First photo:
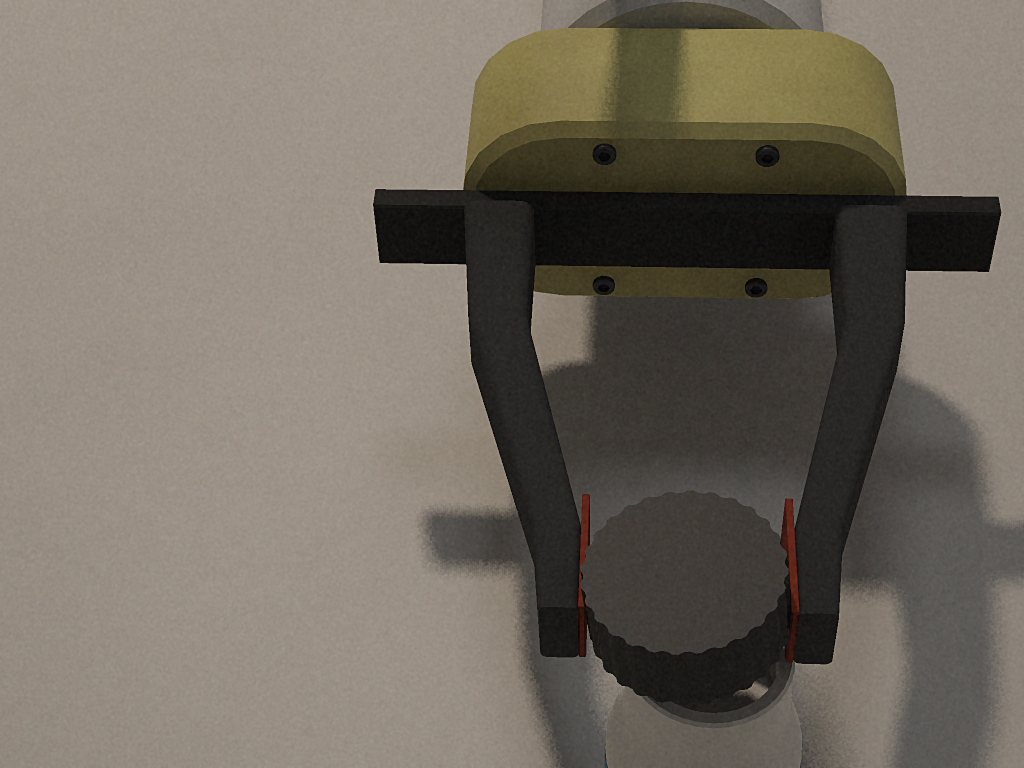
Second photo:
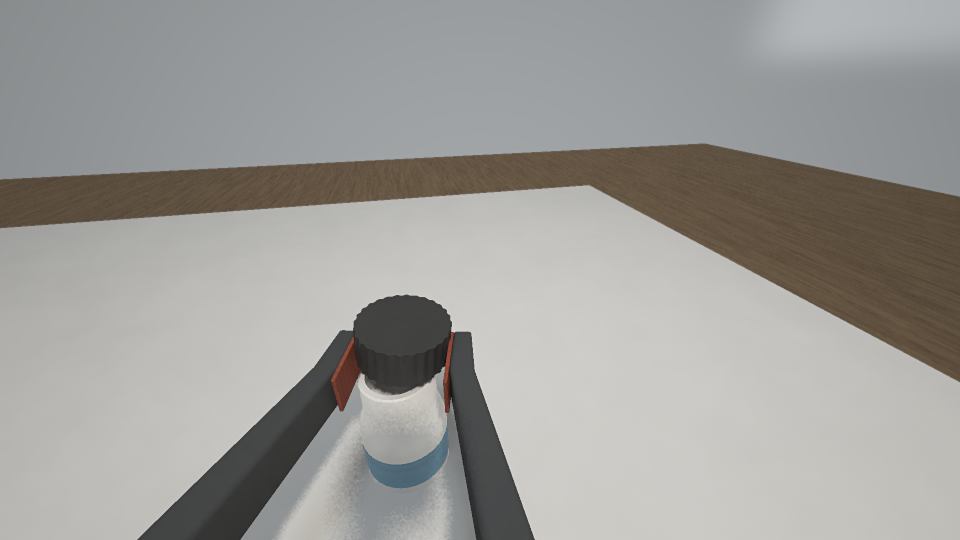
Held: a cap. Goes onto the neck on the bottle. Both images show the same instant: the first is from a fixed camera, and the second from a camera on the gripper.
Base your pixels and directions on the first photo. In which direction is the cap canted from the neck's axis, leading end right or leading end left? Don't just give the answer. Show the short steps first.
Leading end at (689, 620)
10 mm back along its center line: (685, 586)
If it were straight, that would be at (691, 587)
The difference has a component of 6.4 px left
At about 5.73 px/mm, that's 6.4 / 5.73 = 1.1 mm
Its tail end leans asin(1.1 / 10) = 6° that way, so its leading end points right
Final answer: Right

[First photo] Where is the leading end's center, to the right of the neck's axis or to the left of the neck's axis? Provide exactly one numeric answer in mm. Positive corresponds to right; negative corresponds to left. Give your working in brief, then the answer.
Leading end at (689, 620), neck at (710, 653)
Gap along the axis ≈ 10.4 mm
Pushed straight on, it lands at (687, 654)
Its miss has a component of 22.4 px left
Scale that way ≈ 5.5 px/mm
Offset = 22.4 / 5.5 = 4.1 mm
Final answer: -4.1

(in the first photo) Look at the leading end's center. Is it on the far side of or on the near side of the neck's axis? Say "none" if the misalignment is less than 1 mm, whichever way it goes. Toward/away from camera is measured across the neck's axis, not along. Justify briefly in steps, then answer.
The first photo: leading end at (689, 620), neck at (710, 653)
The second photo: leading end at (403, 351), neck at (396, 371)
Let g be the gap along the axis, d the offset away from the first photo's camera, and s the offset to the right in the first photo
s ≈ -4.1 mm
In the first photo it looks 5.5 mm out along the axis: 0.57 g + 0.82 d + 0.01 s = 5.5
In the second photo it looks 6.8 mm out along the axis: 0.73 g - 0.63 d + 0.27 s = 6.8
Solving: g = 10.4 mm, d = -0.5 mm
Final answer: none

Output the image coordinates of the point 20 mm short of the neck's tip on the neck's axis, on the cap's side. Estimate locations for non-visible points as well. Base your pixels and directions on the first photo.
(715, 588)

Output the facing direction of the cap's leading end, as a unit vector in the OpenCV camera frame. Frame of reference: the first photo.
[0.14, 0.69, 0.71]

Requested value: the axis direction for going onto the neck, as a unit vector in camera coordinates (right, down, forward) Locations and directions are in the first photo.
[0.03, 0.68, 0.73]

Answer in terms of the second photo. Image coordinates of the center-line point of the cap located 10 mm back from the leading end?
(403, 331)

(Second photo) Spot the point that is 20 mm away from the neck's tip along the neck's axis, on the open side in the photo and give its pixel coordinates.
(390, 332)

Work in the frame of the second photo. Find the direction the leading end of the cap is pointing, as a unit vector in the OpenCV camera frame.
[-0.10, 0.86, 0.50]

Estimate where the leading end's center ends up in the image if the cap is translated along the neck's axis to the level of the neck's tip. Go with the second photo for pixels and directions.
(406, 370)
